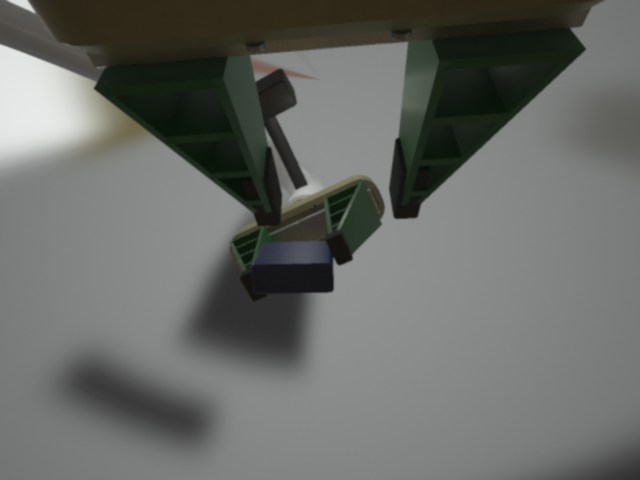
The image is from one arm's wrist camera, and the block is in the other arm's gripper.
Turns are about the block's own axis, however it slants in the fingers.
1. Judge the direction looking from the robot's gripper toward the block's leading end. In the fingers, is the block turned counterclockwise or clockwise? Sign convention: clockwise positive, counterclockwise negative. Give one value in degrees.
-23
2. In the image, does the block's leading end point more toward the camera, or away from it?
Toward
